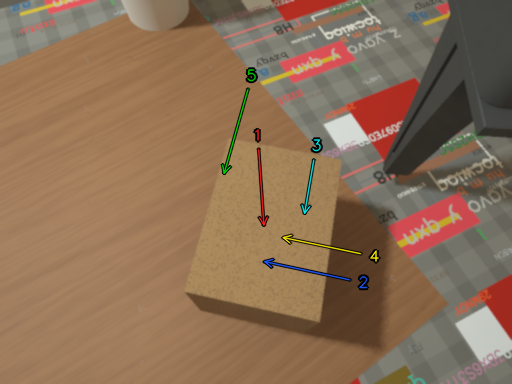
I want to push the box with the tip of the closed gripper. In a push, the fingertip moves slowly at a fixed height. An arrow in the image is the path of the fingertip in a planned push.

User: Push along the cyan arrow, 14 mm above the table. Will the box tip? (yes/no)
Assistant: no
